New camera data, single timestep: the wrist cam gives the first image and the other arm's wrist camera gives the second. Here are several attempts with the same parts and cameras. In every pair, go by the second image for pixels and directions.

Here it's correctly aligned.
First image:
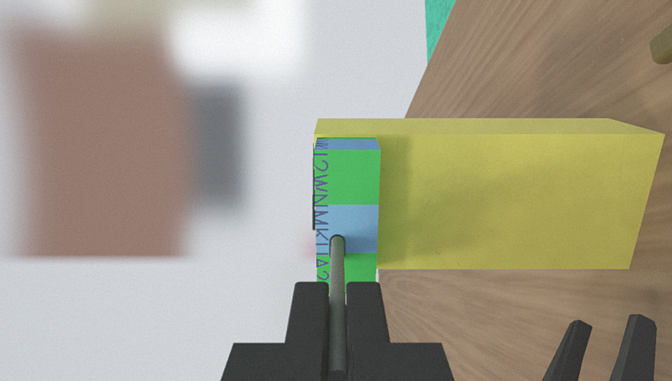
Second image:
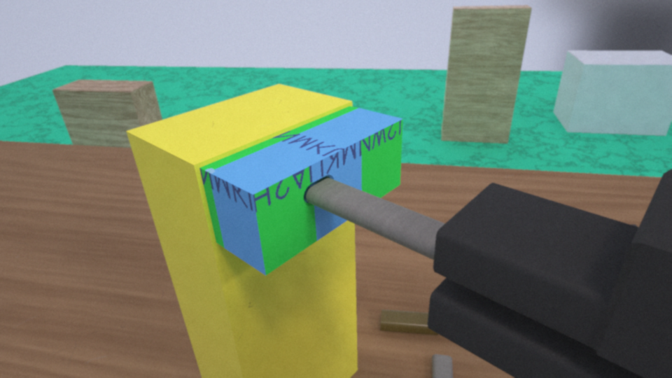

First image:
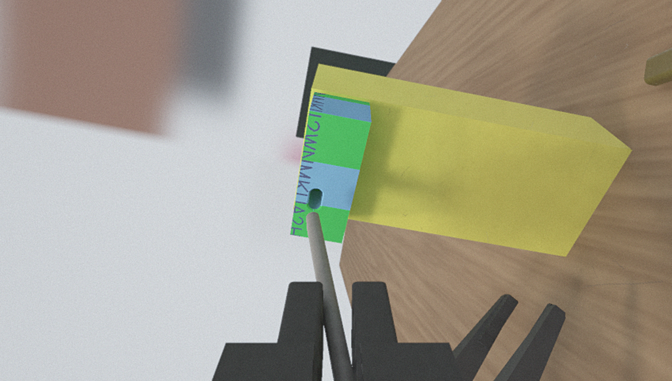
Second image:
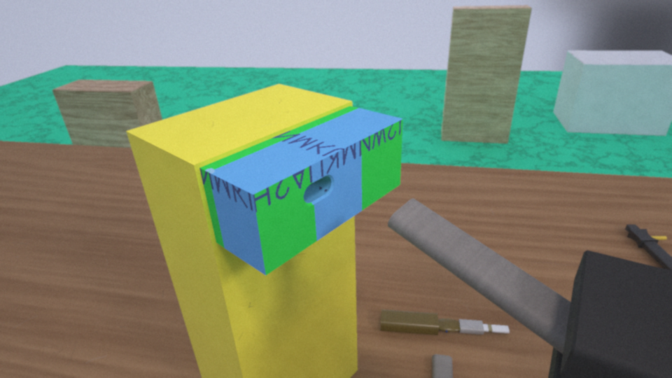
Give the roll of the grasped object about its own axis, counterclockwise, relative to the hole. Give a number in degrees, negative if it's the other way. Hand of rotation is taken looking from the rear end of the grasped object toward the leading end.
11
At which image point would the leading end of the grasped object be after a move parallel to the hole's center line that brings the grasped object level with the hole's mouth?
(331, 184)
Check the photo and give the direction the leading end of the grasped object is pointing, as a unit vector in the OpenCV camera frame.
[-0.70, -0.51, 0.50]

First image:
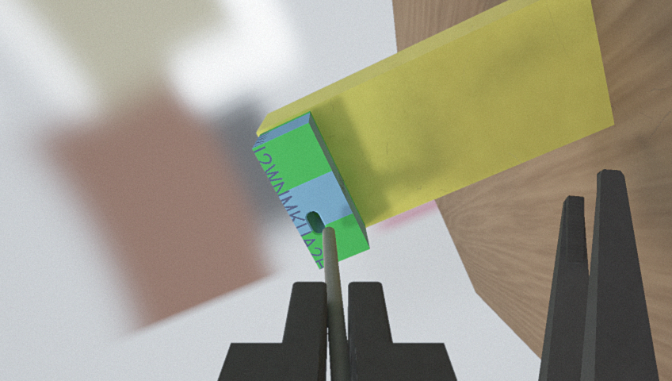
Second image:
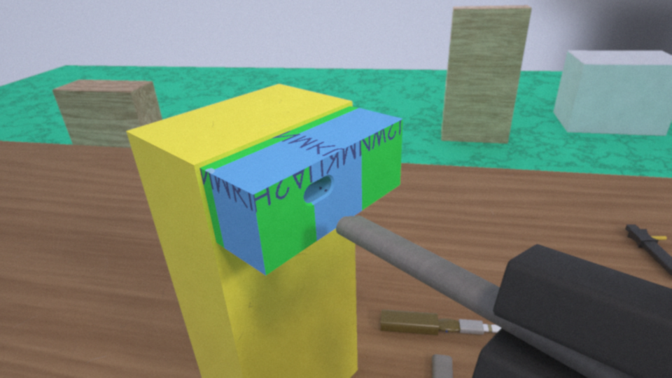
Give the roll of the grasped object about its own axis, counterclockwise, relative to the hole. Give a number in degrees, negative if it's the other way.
-24
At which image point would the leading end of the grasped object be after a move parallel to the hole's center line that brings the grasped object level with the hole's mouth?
(314, 208)
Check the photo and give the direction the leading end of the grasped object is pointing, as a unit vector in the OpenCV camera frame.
[-0.70, -0.34, 0.63]

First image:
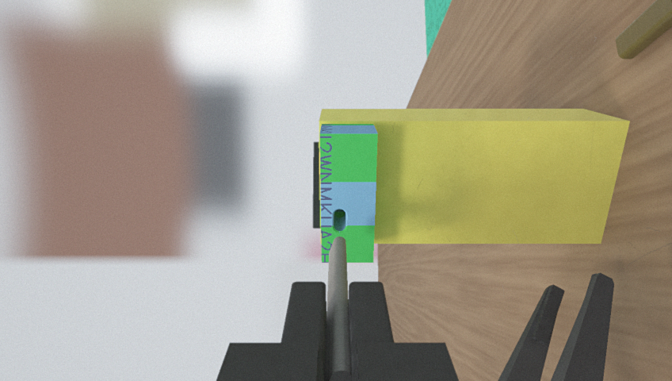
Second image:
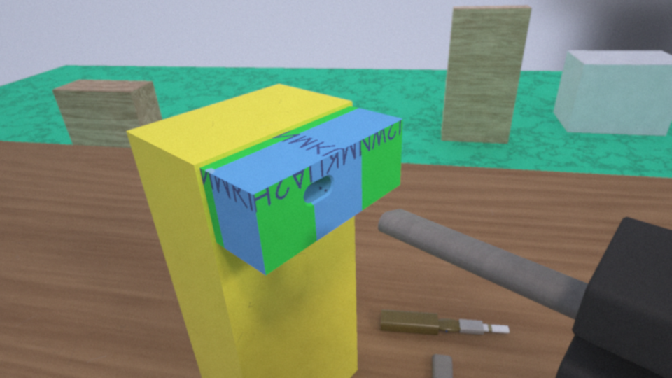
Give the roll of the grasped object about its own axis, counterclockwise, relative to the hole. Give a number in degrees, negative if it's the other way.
-19
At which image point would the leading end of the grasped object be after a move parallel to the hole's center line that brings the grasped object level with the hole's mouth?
(316, 188)
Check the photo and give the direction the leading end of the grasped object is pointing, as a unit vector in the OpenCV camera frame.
[-0.74, -0.31, 0.59]

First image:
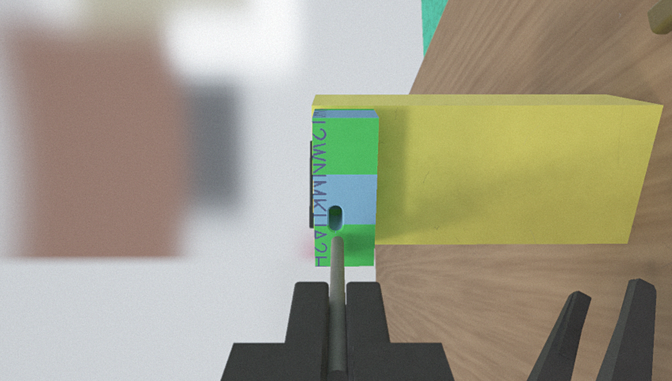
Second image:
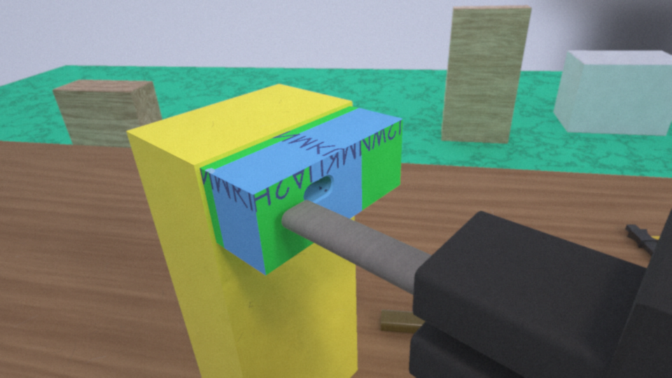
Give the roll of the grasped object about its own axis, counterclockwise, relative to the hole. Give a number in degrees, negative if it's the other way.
0
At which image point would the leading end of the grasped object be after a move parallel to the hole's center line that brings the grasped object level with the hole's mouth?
(289, 209)
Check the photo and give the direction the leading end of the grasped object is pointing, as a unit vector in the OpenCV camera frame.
[-0.74, -0.30, 0.60]

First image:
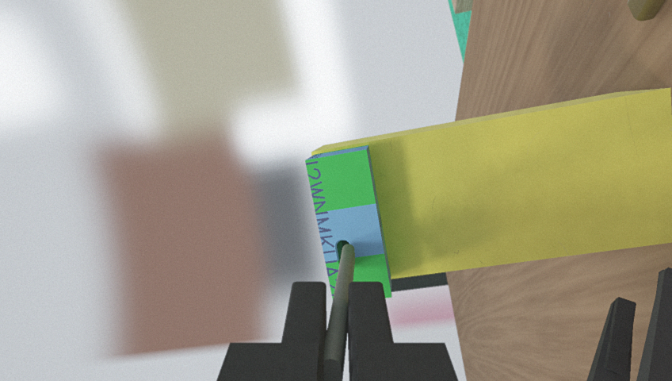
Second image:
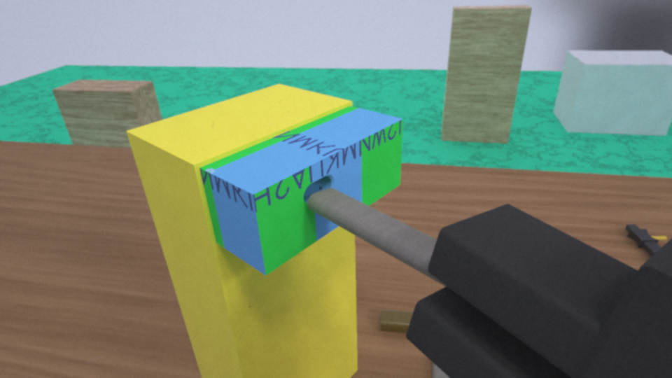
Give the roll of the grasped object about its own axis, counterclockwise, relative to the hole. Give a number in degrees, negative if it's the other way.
-9
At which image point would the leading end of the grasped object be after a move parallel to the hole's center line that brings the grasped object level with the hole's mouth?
(317, 196)
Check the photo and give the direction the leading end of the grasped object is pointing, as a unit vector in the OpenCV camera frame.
[-0.70, -0.34, 0.63]
